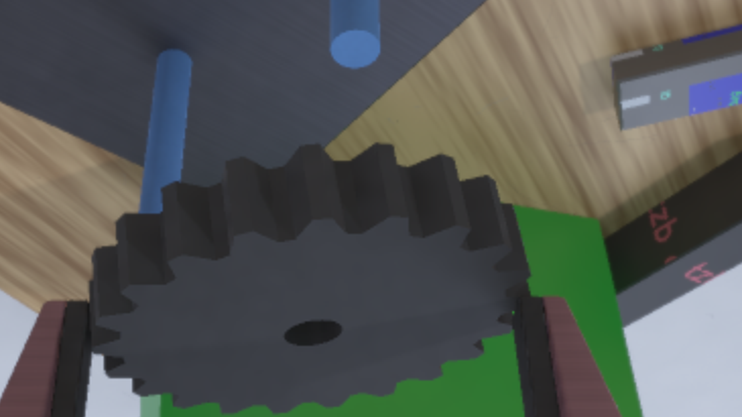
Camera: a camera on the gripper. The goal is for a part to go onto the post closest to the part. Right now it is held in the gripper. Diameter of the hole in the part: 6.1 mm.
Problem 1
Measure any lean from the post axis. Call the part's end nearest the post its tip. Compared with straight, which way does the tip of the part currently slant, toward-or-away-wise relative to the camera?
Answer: Toward the camera
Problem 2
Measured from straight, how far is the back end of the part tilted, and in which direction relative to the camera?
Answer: 8°, away from the camera
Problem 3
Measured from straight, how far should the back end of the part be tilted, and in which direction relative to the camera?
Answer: 8°, toward the camera
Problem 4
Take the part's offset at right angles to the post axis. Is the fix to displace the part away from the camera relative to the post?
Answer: No
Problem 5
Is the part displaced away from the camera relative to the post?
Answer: Yes
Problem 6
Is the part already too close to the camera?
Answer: No
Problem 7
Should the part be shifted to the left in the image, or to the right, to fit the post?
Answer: It should be shifted to the right.
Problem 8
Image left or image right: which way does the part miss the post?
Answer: Image left
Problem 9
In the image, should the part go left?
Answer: No
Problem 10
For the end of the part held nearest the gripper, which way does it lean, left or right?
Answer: right
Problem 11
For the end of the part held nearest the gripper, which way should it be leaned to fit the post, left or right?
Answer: left
